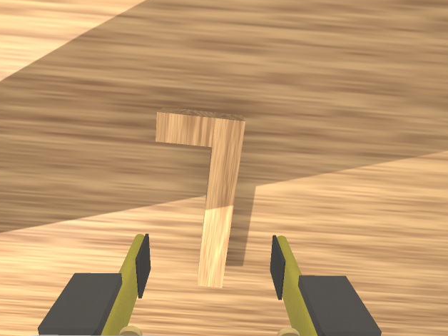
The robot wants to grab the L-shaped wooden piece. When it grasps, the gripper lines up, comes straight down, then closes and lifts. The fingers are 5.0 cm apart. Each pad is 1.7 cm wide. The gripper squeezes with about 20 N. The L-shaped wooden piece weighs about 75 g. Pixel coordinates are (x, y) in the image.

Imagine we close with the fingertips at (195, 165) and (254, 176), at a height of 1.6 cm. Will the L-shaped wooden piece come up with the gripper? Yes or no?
Yes
